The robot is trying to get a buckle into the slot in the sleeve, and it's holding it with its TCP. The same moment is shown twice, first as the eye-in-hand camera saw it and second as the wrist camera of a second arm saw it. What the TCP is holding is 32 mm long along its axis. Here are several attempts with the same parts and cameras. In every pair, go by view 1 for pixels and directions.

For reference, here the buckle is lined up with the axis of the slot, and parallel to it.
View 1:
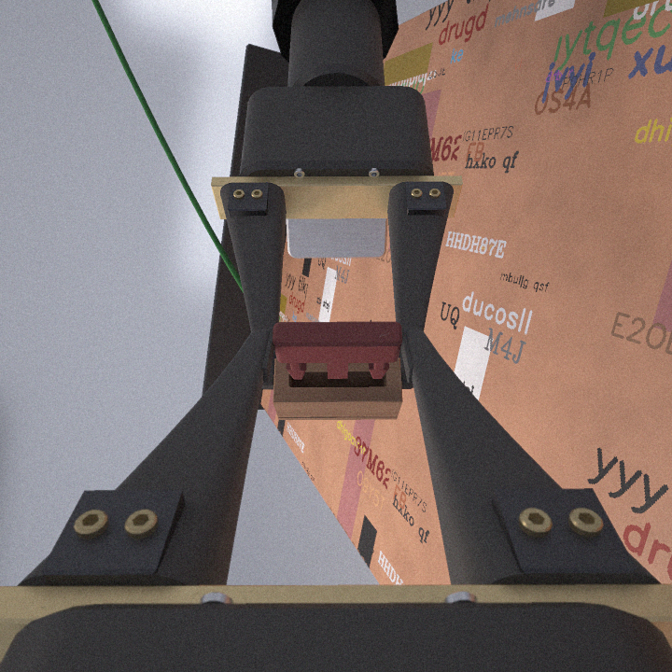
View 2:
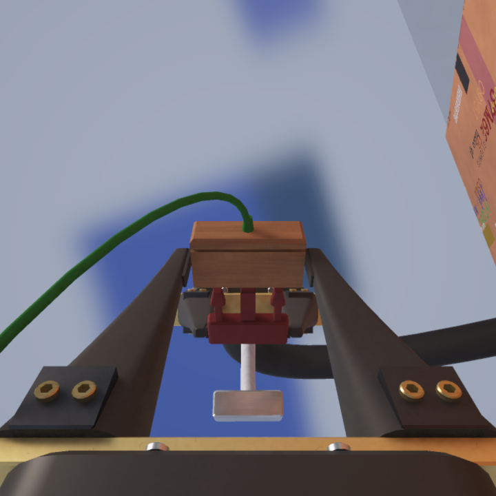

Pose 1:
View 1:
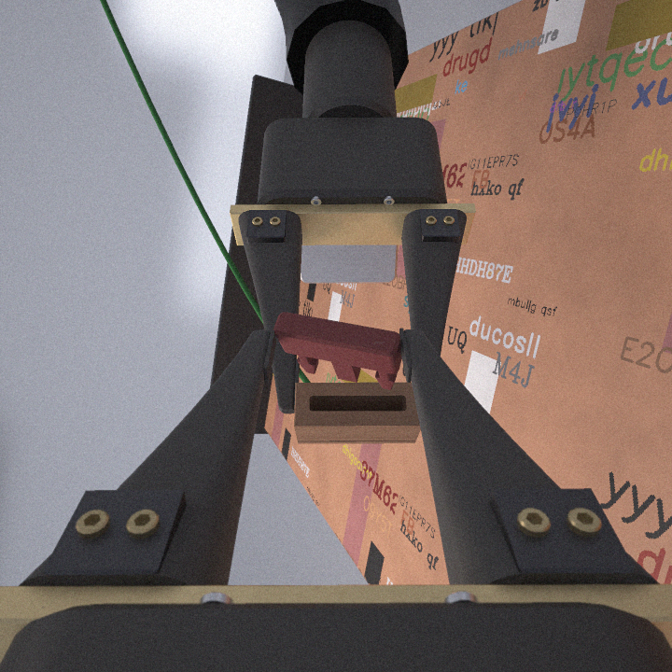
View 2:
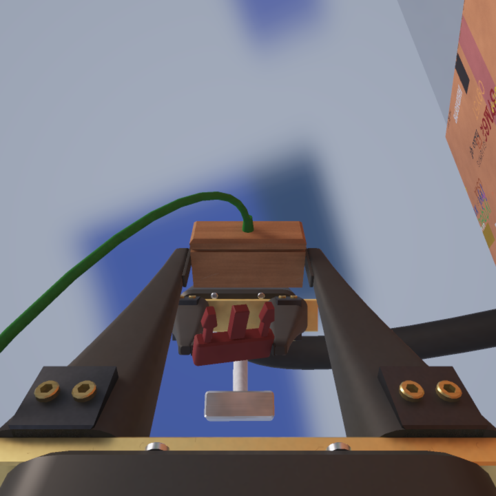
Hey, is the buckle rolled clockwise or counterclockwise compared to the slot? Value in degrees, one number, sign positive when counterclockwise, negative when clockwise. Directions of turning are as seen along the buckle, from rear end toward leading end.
-16
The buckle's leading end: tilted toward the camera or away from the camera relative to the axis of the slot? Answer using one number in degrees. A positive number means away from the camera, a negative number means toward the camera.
1
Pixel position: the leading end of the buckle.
[349, 374]
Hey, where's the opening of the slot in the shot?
[357, 403]
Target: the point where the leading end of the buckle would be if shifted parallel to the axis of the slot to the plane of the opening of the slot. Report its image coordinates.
[349, 389]
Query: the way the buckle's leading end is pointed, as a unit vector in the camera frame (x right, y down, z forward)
[0.16, 0.45, 0.88]

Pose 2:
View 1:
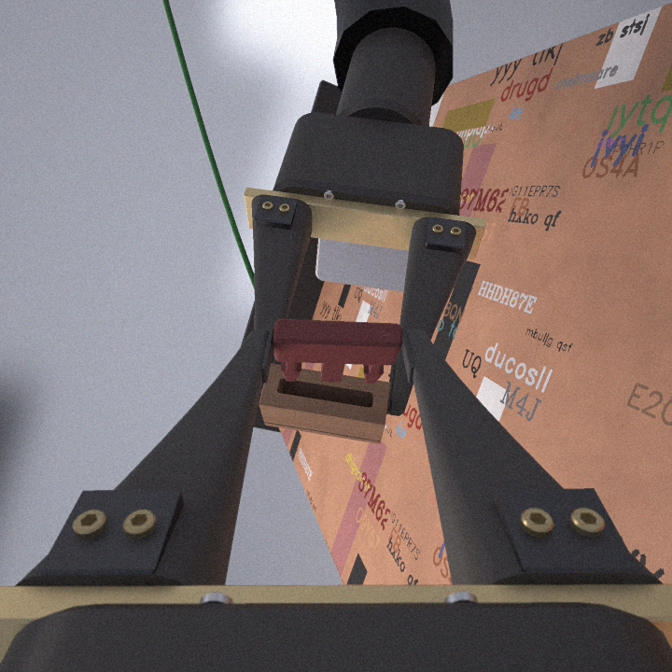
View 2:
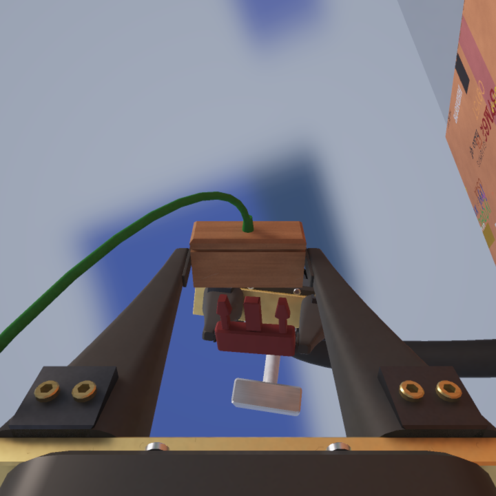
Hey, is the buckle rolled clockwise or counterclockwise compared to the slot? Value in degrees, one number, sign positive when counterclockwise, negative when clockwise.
10
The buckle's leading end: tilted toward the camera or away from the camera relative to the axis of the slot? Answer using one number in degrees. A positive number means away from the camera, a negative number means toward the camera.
1
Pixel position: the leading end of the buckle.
[330, 375]
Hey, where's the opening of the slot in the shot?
[325, 392]
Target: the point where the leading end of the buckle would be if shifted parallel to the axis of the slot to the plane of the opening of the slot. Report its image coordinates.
[330, 389]
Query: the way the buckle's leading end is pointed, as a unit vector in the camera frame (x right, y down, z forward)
[-0.08, 0.47, 0.88]

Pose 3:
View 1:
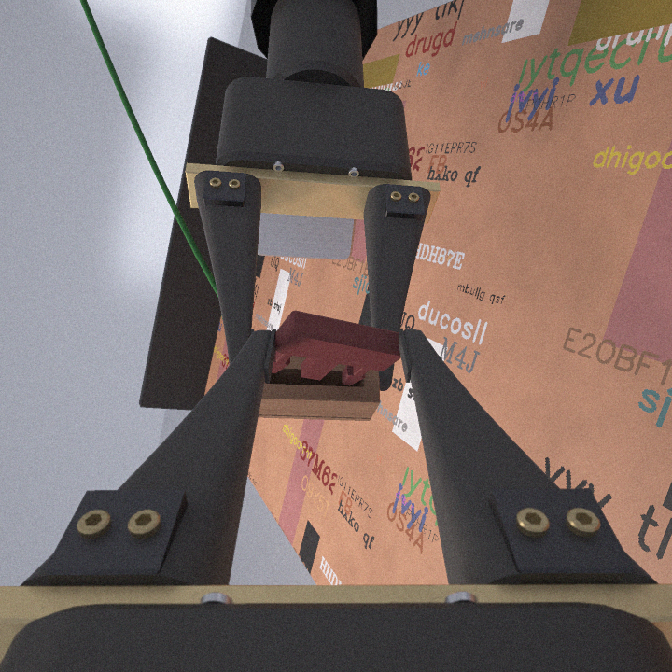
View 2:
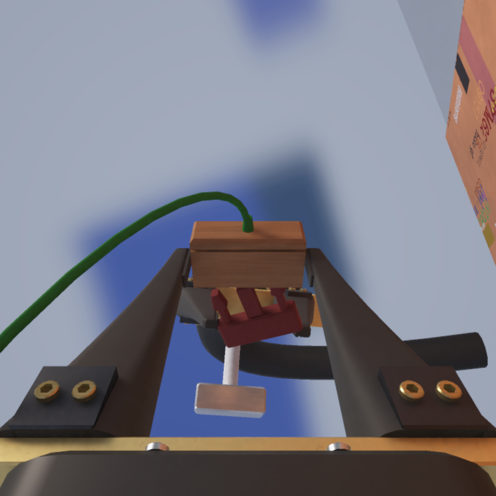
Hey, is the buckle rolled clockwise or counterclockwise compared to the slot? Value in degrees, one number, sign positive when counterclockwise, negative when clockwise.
0
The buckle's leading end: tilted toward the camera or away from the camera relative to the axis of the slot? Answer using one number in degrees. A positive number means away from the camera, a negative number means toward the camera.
-5
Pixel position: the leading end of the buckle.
[310, 372]
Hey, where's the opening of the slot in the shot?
[315, 377]
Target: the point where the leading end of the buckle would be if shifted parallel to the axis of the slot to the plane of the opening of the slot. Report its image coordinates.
[309, 377]
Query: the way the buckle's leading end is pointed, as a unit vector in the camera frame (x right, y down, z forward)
[-0.42, 0.42, 0.80]
